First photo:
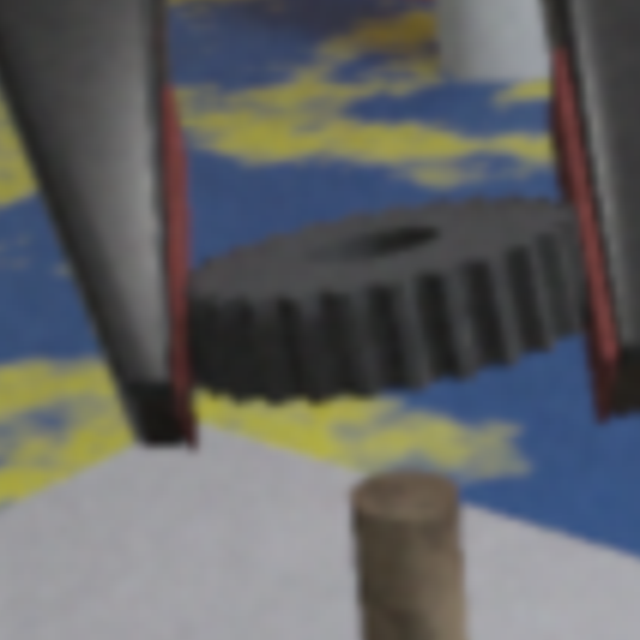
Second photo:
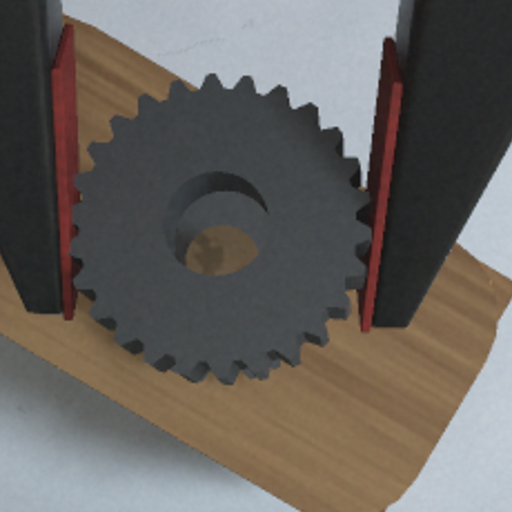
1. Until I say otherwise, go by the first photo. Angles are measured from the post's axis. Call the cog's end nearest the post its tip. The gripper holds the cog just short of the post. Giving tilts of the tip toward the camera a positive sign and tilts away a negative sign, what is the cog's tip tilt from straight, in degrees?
+8.1°

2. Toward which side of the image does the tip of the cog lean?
Right

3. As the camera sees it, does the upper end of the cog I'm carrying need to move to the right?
Yes

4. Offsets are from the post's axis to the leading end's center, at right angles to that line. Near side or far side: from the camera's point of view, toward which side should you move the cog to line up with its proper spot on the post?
Near side

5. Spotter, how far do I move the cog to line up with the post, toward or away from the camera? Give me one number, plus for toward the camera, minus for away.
+1.8 mm

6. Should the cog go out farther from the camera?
No
